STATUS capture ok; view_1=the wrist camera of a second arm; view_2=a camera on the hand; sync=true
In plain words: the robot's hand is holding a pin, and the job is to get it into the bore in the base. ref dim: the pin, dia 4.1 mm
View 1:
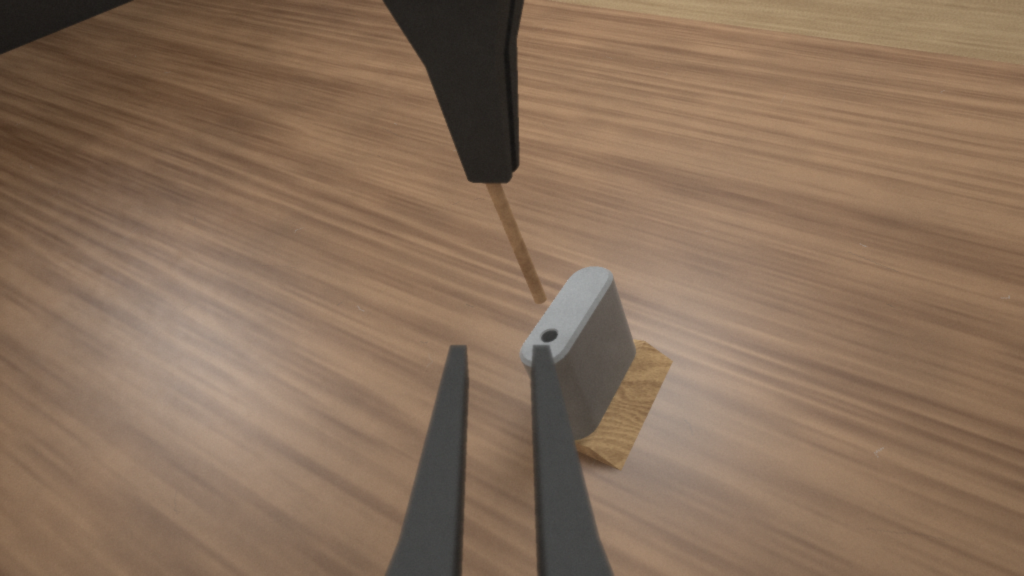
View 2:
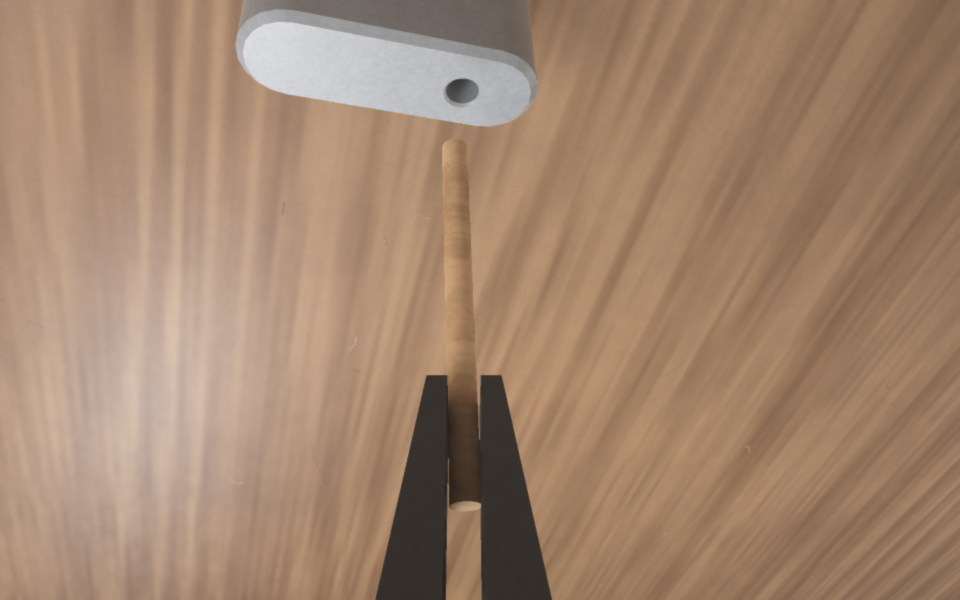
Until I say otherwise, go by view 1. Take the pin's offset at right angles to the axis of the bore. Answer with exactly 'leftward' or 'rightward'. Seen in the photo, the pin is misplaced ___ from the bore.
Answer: rightward
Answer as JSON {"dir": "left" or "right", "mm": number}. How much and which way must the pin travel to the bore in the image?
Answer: {"dir": "left", "mm": 2.0}
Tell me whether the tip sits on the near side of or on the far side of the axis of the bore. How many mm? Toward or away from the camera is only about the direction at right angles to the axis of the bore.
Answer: far side, 0.8 mm
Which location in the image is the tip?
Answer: [540, 299]
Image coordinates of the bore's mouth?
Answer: [548, 335]
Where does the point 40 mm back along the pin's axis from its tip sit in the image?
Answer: [496, 193]
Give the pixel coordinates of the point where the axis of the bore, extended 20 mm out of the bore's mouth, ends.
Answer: [529, 289]
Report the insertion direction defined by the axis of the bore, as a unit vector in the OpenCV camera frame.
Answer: [0.34, 0.76, 0.55]
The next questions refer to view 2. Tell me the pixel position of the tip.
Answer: [454, 147]
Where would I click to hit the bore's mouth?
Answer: [462, 93]
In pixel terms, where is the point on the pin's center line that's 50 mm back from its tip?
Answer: [463, 434]
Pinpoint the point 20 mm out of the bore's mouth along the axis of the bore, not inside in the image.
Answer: [466, 181]
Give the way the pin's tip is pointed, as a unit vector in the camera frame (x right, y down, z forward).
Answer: [-0.04, -0.85, 0.53]
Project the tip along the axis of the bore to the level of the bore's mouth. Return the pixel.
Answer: [452, 87]
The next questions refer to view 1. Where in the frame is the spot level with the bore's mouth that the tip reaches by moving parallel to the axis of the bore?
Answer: [553, 331]
